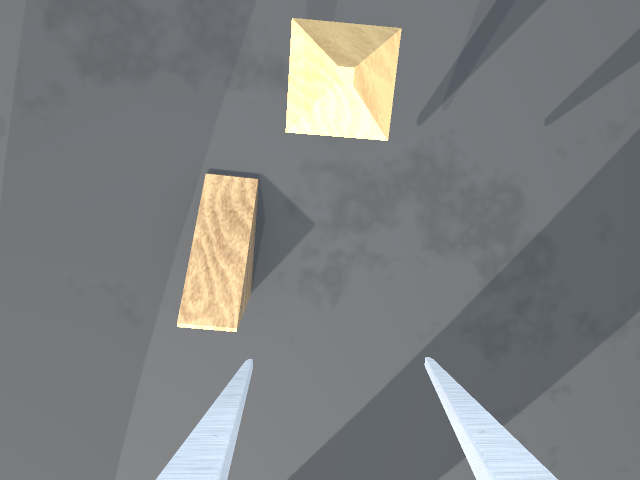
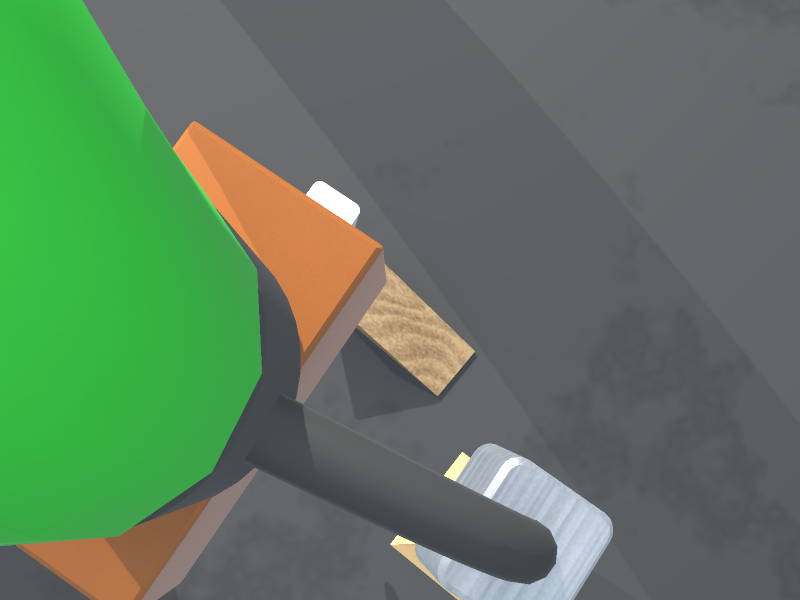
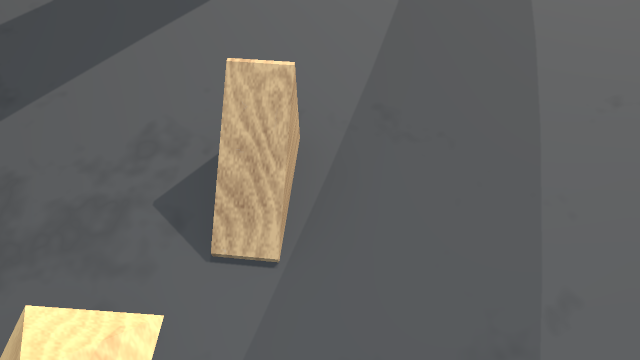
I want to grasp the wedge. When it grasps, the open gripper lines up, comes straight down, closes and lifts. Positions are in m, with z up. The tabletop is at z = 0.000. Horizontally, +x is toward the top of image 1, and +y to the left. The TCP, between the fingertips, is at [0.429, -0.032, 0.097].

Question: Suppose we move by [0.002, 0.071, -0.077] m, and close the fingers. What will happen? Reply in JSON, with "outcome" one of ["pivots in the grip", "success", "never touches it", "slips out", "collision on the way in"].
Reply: {"outcome": "success"}

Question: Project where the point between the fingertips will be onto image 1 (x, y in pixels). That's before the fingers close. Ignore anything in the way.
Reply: [199, 281]

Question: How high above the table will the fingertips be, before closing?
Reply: 0.020 m

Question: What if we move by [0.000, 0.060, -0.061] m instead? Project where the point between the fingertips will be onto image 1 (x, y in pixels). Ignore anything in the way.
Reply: [214, 297]

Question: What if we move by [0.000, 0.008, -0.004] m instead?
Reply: [316, 357]

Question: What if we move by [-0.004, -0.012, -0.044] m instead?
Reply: [357, 317]

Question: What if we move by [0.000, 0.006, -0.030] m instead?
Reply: [320, 324]

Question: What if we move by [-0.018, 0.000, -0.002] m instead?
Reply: [338, 401]

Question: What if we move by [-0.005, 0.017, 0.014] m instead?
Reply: [289, 400]

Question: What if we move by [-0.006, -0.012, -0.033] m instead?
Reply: [359, 333]

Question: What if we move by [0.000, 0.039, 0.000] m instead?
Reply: [230, 363]
